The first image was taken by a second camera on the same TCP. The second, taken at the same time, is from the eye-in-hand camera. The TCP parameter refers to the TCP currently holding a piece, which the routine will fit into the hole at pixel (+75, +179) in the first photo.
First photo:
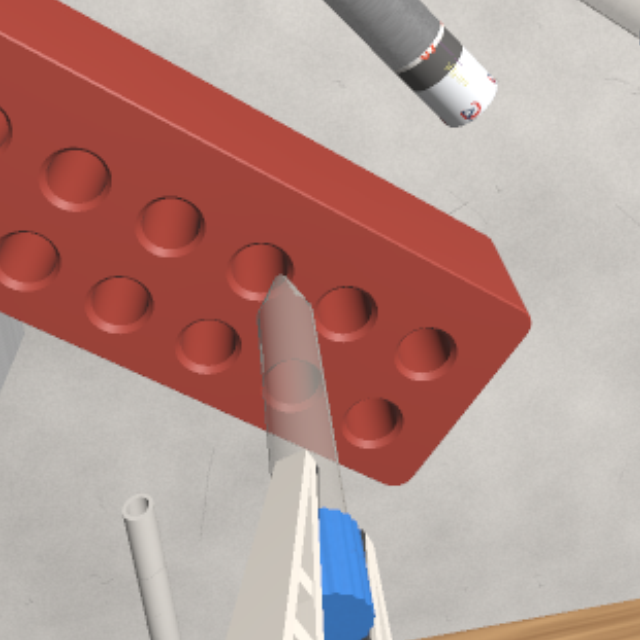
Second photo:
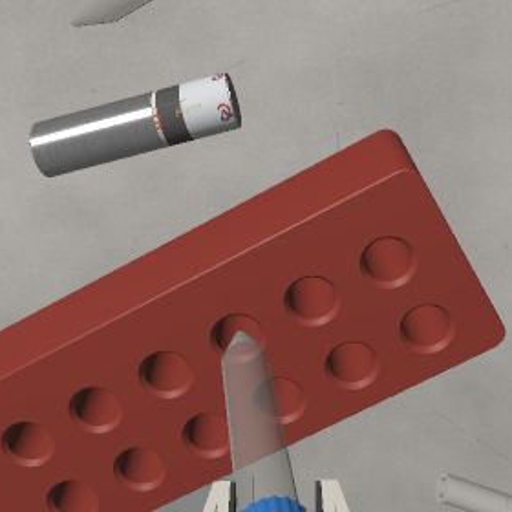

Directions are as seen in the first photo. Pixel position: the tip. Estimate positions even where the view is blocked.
[280, 280]
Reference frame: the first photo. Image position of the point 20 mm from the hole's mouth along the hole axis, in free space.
[48, 239]
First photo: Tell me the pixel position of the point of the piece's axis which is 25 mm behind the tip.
[294, 387]
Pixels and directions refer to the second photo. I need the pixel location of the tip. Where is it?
[240, 335]
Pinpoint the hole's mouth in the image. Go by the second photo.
[95, 410]
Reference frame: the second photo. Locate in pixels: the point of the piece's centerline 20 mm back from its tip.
[250, 396]
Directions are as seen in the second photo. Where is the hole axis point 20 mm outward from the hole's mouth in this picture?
[72, 477]
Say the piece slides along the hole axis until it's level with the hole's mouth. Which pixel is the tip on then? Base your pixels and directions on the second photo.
[241, 323]
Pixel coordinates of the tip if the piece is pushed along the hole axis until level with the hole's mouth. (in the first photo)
[280, 266]
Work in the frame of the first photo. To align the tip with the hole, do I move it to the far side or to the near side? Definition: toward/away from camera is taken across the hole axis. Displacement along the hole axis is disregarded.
Near side
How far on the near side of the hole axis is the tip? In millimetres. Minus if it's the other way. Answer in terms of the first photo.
-12.7
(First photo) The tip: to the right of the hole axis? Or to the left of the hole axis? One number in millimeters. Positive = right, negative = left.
40.9
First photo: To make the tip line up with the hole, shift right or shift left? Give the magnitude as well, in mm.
40.9 mm left
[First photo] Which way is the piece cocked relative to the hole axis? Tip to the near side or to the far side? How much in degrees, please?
6 degrees to the near side
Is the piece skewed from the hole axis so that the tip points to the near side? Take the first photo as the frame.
Yes
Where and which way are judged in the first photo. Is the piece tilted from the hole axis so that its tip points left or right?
Left
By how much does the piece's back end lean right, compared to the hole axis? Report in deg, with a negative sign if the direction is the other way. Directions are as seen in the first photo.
5
